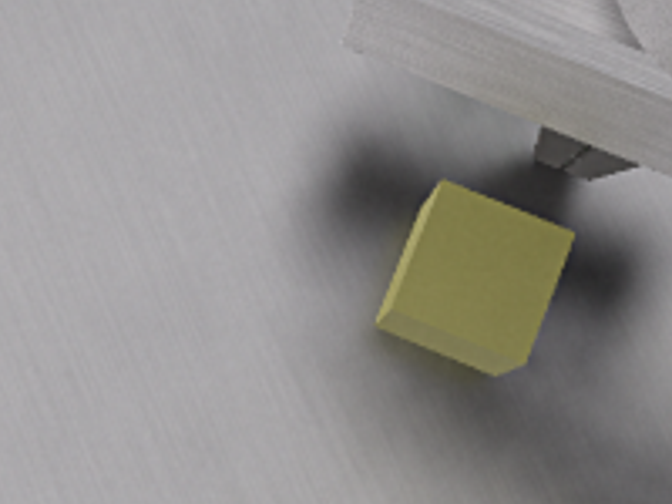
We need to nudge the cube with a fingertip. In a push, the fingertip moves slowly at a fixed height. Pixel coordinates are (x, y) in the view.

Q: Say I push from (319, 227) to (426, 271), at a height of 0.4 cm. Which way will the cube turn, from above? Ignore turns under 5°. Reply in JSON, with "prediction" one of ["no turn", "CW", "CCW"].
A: {"prediction": "no turn"}
